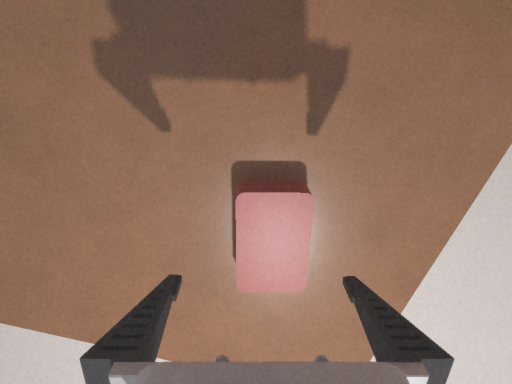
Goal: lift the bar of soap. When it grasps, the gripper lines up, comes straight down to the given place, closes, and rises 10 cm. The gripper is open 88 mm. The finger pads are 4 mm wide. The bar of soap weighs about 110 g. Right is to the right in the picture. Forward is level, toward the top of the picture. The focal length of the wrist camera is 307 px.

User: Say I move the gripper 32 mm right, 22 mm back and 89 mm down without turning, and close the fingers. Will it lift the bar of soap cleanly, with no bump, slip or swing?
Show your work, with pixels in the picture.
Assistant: Open fingertips: [244, 232] and [347, 233]
Their height above the table: 7 mm
Way in: a finger hits the bar of soap at [241, 242].
Answer: No.

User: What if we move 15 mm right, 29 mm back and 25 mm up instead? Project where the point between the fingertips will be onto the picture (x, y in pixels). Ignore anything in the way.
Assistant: [295, 355]

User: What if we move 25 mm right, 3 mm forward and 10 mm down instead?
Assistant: [305, 261]

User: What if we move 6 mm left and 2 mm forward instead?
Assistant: [251, 276]

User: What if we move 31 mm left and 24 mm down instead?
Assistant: [211, 255]
